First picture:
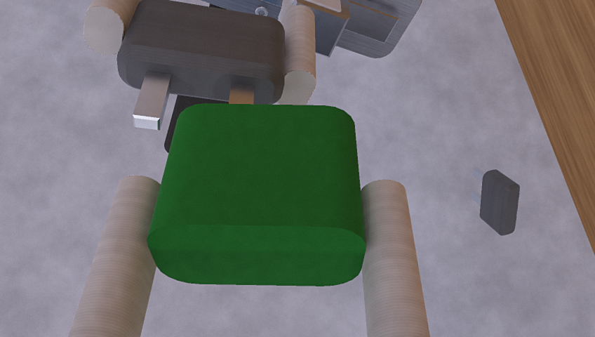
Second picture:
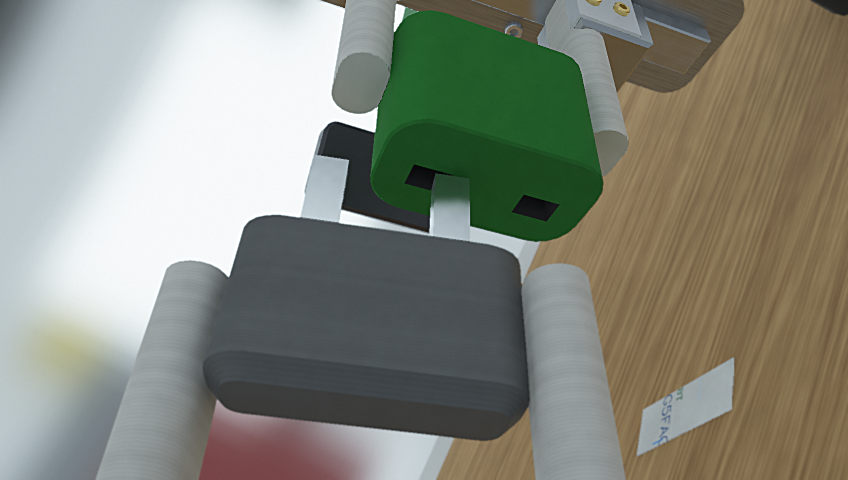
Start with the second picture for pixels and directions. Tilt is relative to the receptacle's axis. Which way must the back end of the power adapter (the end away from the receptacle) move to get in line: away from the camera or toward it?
Away from the camera
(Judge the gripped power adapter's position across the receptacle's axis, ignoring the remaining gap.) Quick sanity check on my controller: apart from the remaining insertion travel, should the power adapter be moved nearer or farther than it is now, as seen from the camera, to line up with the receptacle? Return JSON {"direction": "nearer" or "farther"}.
{"direction": "farther"}
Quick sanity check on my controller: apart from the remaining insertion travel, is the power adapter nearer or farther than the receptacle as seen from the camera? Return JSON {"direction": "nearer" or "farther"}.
{"direction": "nearer"}
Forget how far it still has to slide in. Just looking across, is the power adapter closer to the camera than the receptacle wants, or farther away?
closer
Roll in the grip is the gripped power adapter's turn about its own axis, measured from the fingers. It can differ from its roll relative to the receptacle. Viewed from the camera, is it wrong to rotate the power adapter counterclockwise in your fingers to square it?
No
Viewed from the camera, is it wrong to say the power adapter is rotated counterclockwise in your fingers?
Yes
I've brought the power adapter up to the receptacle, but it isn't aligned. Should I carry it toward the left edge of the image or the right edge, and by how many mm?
The right edge, 17.1 mm
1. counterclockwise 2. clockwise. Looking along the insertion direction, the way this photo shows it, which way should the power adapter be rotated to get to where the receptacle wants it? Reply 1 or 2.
2
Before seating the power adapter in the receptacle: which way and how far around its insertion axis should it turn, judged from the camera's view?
clockwise 10°
